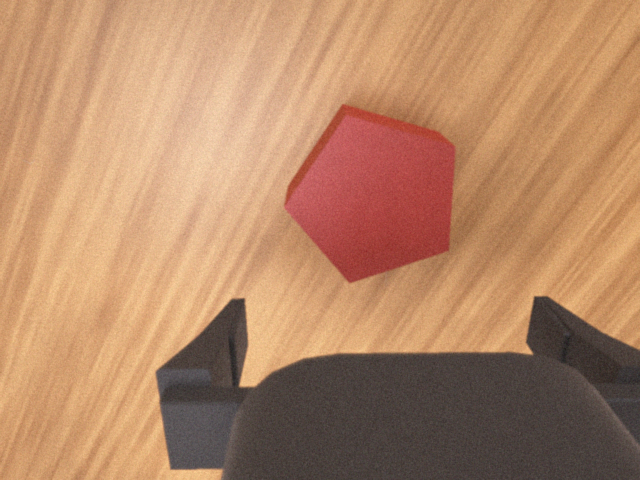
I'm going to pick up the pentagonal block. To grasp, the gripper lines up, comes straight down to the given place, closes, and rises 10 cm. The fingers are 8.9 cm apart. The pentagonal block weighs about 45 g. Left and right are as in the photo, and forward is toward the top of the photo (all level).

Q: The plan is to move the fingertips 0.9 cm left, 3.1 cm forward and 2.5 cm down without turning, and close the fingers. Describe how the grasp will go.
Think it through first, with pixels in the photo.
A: Open fingertips: (226, 202) and (489, 200)
Their height above the table: 1.3 cm
Way in: clear.
The fingers overlap it by 1.0 cm from their tips.
Width at the pads: 5.3 cm
Once gripped, the pads press on it head-on.
Weight: about 45 g
Center of mass: (372, 192), 0.3 cm horizontally from the middle of where it's gripped
The pads can hold that.
Answer: It's held firmly, and lifts cleanly.

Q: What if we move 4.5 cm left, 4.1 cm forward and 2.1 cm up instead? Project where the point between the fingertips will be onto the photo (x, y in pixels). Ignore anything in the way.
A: (222, 221)

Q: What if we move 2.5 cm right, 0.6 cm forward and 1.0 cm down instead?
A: (462, 289)

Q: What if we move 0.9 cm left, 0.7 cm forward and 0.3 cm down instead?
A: (358, 297)

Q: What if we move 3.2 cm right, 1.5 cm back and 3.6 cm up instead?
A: (523, 444)
